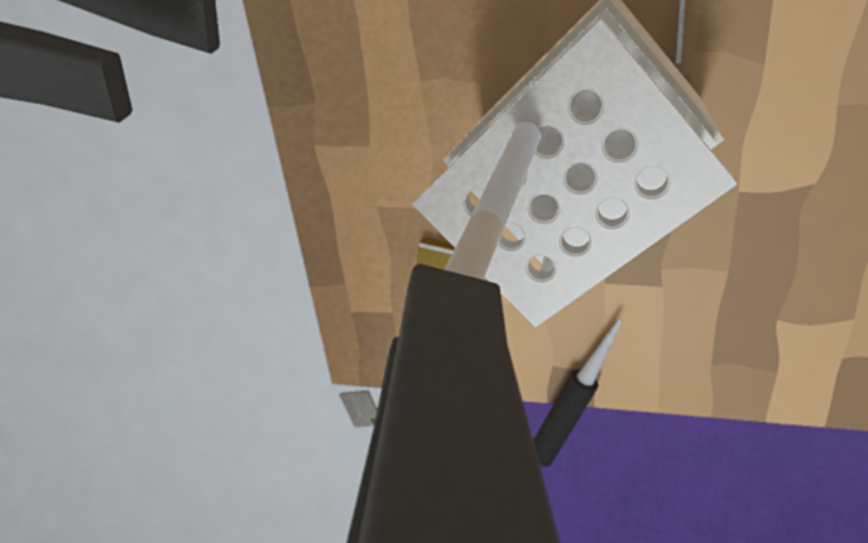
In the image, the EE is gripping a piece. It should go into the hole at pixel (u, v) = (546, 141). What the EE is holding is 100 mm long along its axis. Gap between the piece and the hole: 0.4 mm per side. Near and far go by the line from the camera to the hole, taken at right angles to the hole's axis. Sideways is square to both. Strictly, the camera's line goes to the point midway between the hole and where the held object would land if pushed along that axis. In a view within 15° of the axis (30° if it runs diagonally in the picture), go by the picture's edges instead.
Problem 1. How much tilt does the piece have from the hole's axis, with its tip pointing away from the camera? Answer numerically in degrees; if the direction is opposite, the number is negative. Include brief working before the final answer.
If it were straight, the piece would be seen about 16° from end-on
It's seen about 28° from end-on
Its back end leans 28 - 16 = 12° away from the camera, so its tip points towards the camera
Final answer: -12
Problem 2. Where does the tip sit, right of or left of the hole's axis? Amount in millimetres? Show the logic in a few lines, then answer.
Tip at [527, 133], hole at [546, 141]
Gap along the axis ≈ 3.5 mm
Pushed straight in, it lands at [529, 130]
Its miss has a component of 20.6 px left
Scale that way ≈ 3.26 px/mm
Offset = 20.6 / 3.26 = 6.3 mm
Final answer: Left, 6.3 mm
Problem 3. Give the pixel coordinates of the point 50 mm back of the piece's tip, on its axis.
[486, 226]
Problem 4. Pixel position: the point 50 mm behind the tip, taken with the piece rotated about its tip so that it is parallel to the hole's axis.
[496, 188]
